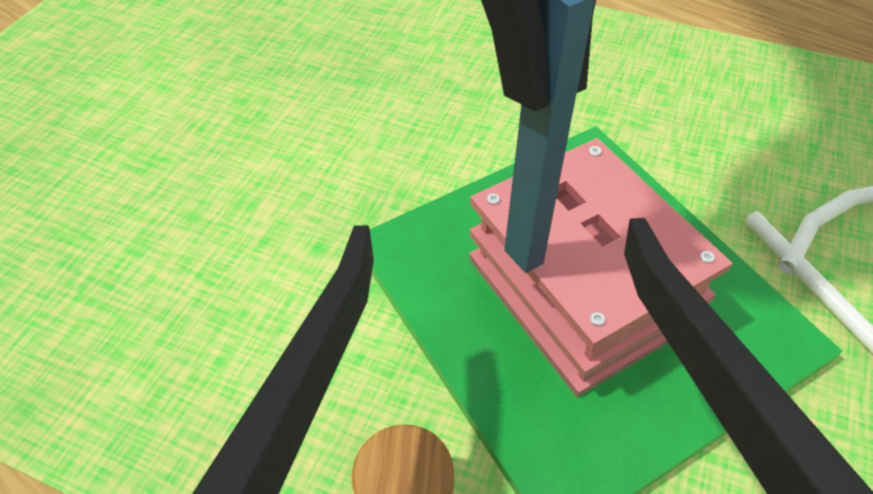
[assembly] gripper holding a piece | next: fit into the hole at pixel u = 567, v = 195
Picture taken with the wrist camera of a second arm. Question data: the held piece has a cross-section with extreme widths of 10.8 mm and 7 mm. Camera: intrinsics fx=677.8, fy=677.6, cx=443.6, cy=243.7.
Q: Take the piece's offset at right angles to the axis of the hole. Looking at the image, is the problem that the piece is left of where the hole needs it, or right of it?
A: It's left of it.

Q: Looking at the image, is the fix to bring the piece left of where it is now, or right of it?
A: The fix is to bring it right.

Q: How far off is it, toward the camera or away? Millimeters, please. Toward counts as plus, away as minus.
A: +30.6 mm

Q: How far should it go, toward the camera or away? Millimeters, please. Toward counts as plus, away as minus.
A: -30.6 mm
